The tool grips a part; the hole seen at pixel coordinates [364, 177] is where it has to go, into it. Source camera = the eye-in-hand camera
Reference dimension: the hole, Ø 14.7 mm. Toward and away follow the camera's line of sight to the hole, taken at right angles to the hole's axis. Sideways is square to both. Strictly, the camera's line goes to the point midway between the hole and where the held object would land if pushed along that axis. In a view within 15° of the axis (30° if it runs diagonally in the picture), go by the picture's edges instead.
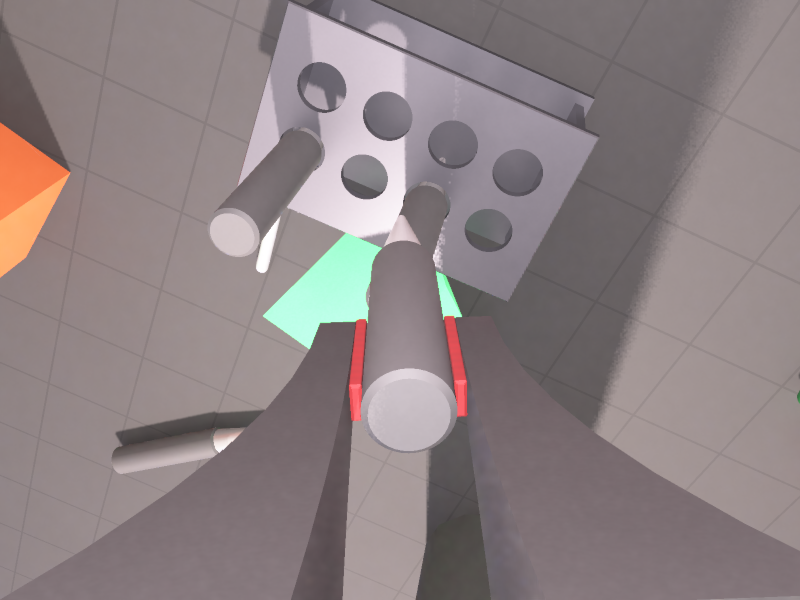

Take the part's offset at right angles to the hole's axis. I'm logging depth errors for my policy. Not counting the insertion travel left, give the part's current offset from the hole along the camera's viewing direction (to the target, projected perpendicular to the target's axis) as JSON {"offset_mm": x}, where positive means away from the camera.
{"offset_mm": -14.1}

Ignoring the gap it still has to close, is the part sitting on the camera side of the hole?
Yes

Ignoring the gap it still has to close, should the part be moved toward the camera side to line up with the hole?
No

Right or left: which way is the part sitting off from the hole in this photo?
right

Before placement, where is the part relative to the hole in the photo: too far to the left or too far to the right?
It's too far to the right.

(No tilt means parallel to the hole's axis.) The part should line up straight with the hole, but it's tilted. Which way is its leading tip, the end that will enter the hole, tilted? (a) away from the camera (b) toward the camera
a

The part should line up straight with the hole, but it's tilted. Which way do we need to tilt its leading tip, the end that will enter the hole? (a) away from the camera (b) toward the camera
b

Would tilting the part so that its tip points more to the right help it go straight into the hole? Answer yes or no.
yes
